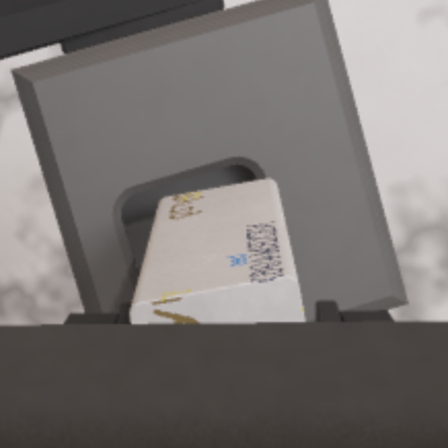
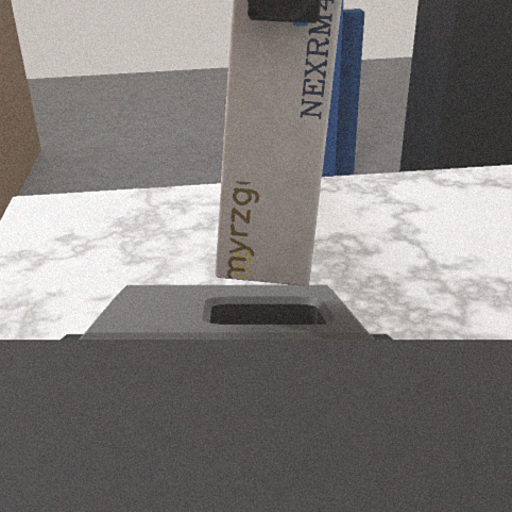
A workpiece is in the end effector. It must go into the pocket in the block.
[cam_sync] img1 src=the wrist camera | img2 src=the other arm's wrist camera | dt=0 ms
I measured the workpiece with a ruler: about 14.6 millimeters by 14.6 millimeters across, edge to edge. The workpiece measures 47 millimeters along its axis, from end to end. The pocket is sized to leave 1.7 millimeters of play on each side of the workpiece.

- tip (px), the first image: (227, 245)
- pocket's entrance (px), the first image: (204, 247)
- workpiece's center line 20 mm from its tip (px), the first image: (227, 288)
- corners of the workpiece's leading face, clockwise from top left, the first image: (157, 198), (275, 176), (296, 291), (179, 312)
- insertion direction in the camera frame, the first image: [-0.12, -0.12, 0.99]
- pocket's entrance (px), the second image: (266, 309)
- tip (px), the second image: (263, 269)
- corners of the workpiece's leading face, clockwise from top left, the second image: (223, 254), (307, 261), (309, 286), (214, 277)
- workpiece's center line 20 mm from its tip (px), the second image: (274, 143)
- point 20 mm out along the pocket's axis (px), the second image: (267, 183)
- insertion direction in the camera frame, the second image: [0.00, 0.98, 0.20]
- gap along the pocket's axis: 6 mm
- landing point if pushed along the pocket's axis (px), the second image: (263, 305)
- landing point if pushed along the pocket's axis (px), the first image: (222, 239)
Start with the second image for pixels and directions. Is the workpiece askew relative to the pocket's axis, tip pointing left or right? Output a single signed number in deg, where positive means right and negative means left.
-4
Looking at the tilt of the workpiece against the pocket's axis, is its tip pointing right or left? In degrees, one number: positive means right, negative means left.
-4
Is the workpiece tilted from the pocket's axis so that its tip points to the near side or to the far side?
far side
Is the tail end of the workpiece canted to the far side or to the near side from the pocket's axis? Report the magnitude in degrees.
7° to the near side
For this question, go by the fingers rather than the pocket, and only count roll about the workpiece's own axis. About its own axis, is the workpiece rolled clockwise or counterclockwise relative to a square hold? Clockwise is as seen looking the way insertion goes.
counterclockwise
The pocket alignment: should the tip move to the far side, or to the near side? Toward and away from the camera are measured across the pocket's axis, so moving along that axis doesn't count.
near side
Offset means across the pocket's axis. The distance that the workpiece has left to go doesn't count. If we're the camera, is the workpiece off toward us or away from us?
away from us
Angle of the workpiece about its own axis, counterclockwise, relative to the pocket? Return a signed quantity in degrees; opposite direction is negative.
-5
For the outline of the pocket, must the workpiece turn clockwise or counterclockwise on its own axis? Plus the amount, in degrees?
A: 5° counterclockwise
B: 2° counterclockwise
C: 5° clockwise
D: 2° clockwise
A
